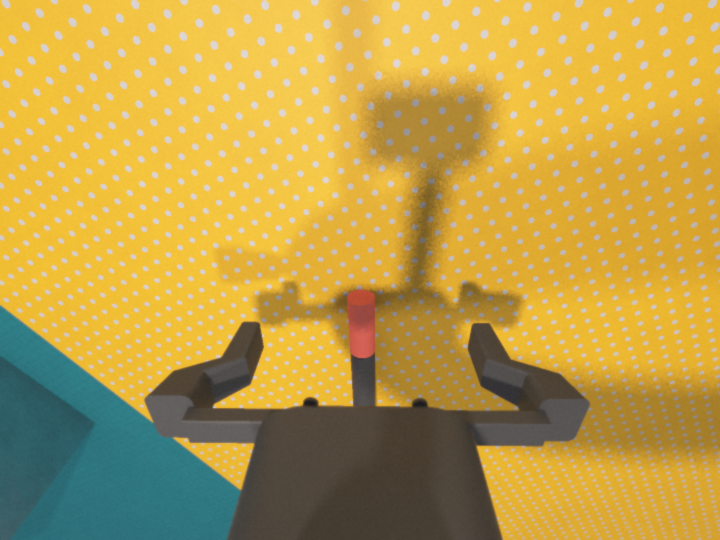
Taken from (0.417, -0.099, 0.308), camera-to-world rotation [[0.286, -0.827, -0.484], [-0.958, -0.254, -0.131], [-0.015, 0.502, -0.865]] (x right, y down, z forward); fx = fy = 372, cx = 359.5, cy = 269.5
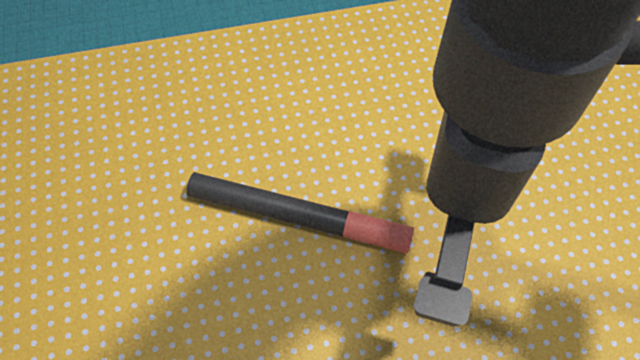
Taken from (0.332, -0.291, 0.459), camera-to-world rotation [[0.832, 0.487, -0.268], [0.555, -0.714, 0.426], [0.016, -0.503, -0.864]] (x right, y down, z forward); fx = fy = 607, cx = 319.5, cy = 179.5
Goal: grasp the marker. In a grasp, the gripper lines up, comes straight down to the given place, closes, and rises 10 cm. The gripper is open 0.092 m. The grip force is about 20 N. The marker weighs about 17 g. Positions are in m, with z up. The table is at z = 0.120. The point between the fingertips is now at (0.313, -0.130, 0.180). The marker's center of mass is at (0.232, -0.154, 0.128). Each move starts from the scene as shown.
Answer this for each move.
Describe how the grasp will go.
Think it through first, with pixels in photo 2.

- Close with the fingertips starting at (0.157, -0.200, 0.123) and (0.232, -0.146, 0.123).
Open fingertips: (157, 209) and (306, 205)
Their height above the table: 0.003 m
Way in: a finger hits the marker at (308, 207).
Answer: A finger hits the marker on the way in.

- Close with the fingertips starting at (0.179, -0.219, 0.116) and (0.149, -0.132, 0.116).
Open fingertips: (166, 256) and (217, 135)
Their height above the table: -0.004 m
Way in: a finger hits the table at (174, 256).
Answer: A finger hits the table on the way in.

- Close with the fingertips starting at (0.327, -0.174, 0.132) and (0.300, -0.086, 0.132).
Open fingertips: (419, 321) and (450, 183)
Their height above the table: 0.012 m
Way in: clear.
Between the pads: nothing. They close 0.007 m to the side of it.
Answer: The fingers miss it, and close on air.

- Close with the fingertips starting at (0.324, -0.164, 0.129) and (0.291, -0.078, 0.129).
Open fingertips: (423, 306) and (442, 170)
Their height above the table: 0.009 m
Way in: clear.
Between the pads: nothing. They close 0.004 m to the side of it.
Answer: The fingers miss it, and close on air.
